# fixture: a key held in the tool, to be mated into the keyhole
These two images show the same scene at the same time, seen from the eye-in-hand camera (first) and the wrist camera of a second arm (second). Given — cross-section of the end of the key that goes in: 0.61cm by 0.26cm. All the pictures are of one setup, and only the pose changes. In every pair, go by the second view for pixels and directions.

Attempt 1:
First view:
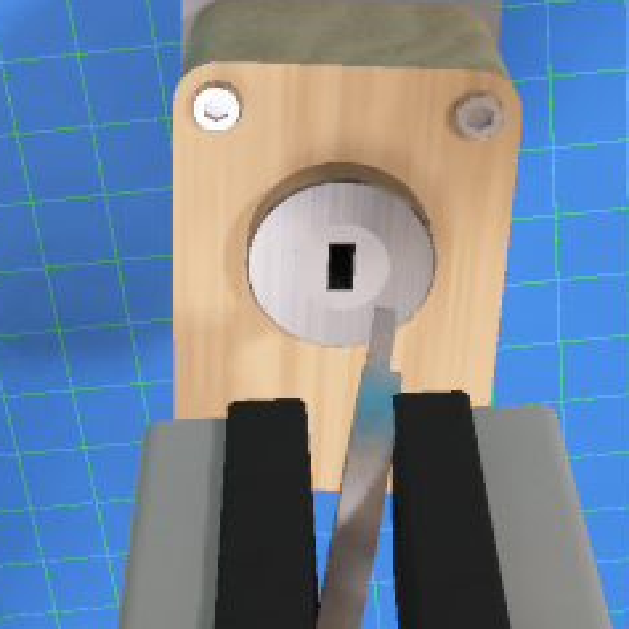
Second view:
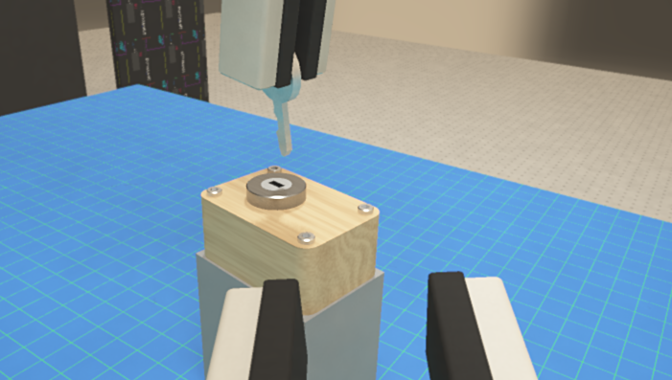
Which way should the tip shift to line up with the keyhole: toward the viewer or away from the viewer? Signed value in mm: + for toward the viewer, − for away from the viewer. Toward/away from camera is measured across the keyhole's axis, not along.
3
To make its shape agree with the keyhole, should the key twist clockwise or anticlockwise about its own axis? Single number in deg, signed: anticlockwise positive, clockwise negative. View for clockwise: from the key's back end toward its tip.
6.1
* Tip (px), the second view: (285, 154)
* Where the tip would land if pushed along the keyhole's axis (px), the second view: (285, 180)

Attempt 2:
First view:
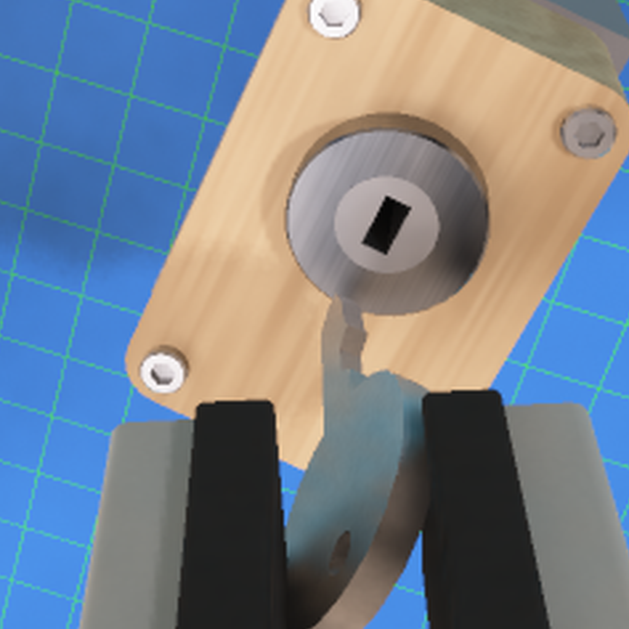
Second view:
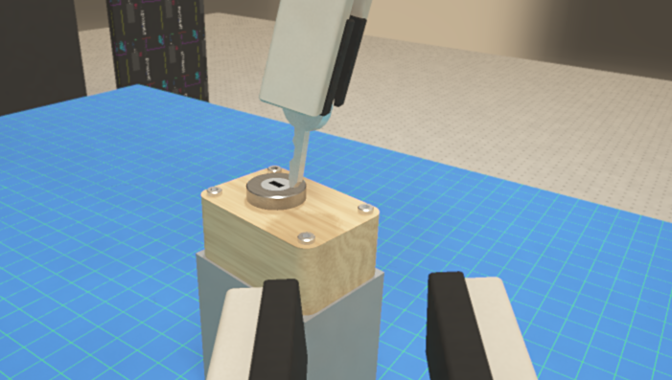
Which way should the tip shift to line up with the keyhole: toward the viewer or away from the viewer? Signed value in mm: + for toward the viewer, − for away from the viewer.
-8
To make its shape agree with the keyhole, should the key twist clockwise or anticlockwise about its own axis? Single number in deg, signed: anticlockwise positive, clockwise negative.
3.4
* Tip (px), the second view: (293, 186)
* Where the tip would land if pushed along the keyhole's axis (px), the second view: (293, 192)

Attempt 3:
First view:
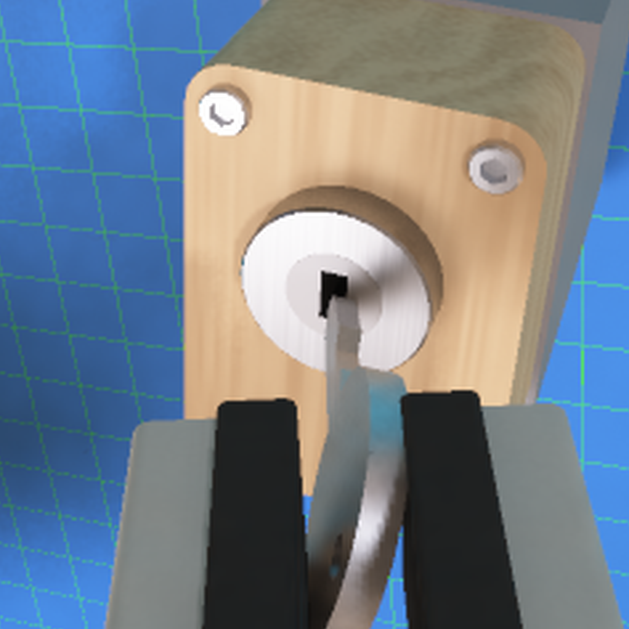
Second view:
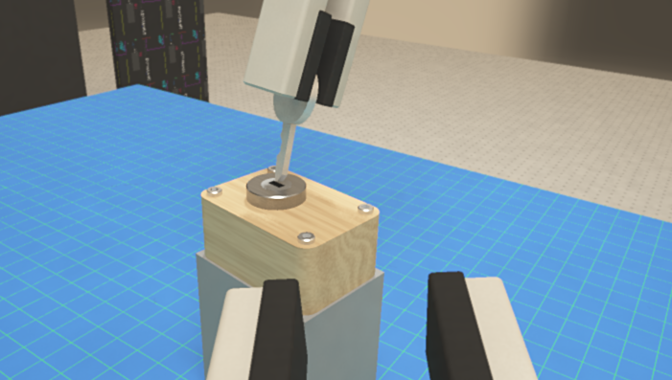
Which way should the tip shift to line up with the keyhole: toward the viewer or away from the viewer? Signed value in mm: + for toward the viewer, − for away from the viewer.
1
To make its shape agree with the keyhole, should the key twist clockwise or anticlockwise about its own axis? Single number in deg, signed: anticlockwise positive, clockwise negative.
10.6
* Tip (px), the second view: (278, 180)
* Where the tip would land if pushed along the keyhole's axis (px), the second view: (278, 183)

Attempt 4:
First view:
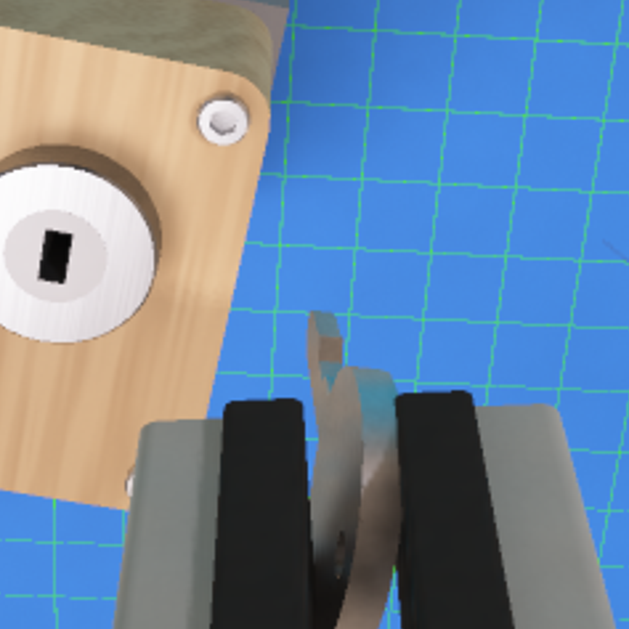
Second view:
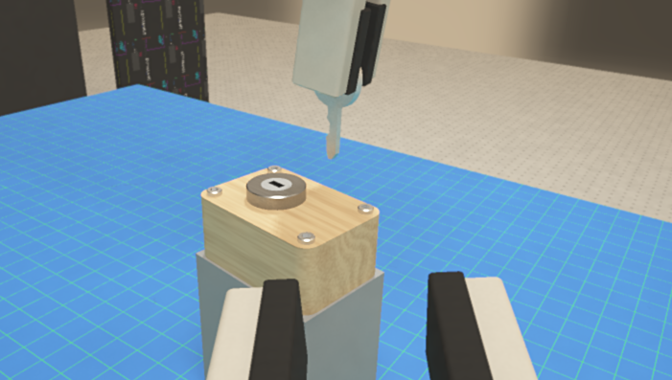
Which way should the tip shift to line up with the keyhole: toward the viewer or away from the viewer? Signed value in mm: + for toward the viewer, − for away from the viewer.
22
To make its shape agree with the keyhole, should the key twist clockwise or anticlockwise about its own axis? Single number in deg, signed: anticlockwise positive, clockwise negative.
-1.9
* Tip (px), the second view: (331, 158)
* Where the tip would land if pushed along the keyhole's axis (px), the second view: (331, 163)
